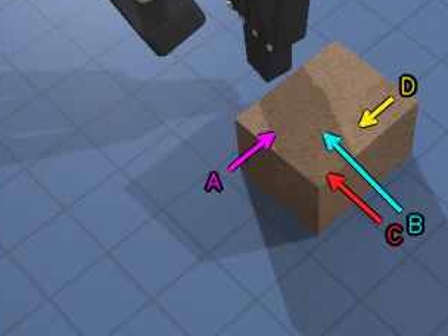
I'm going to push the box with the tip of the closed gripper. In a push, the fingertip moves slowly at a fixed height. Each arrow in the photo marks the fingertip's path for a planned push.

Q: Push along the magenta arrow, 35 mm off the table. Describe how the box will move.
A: It slides, and turns clockwise by about 15° (seen from above).
